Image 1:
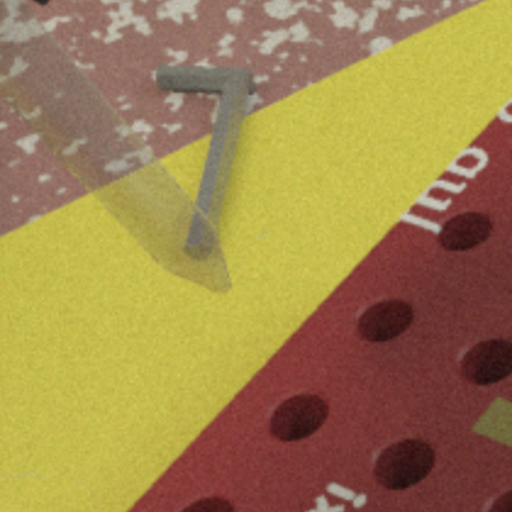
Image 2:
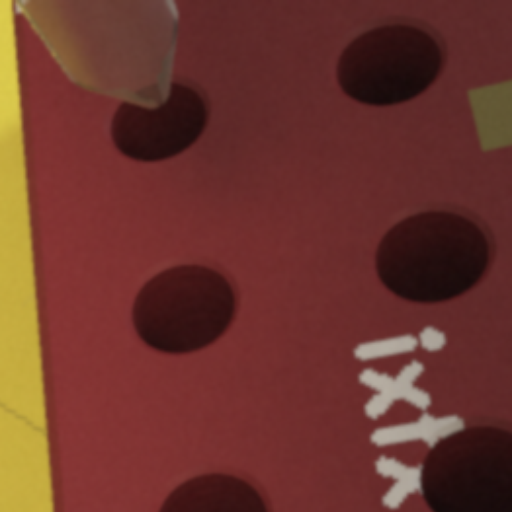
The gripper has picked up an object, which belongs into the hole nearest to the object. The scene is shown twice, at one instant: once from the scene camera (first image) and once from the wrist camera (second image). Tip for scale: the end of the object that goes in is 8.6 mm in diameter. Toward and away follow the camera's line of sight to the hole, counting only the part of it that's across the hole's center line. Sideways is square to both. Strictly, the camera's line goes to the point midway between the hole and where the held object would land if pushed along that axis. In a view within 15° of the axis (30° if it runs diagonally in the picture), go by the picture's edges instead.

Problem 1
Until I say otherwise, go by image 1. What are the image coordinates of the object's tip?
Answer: [224, 288]

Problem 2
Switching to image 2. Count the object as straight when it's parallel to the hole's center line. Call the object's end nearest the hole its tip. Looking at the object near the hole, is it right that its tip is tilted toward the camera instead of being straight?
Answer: No

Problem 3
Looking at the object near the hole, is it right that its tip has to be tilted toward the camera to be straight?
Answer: Yes

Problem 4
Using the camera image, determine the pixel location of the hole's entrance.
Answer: [181, 305]

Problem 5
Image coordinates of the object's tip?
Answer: [154, 95]

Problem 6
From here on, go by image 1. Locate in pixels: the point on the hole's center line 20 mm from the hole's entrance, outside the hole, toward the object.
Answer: [235, 324]

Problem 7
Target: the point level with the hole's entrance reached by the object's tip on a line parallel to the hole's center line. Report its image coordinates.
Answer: [313, 421]

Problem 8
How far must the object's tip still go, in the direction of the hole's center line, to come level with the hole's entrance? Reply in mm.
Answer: 28.5 mm

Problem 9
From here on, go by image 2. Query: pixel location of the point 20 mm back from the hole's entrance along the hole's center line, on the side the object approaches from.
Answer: [133, 175]

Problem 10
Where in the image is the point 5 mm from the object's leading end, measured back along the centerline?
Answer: [131, 58]

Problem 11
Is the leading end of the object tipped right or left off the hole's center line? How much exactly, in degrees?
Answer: right, 8°

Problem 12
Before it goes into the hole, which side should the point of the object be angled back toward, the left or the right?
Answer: It should be angled back toward the left.

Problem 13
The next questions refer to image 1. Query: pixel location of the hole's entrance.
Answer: [296, 414]

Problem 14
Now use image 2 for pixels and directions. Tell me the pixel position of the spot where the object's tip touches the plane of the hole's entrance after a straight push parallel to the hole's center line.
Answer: [219, 295]

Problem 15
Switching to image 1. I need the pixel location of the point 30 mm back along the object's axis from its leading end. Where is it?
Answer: [66, 110]

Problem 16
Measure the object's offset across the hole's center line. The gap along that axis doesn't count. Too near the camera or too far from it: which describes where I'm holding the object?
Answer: Too near the camera.

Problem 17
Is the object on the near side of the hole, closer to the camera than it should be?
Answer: Yes
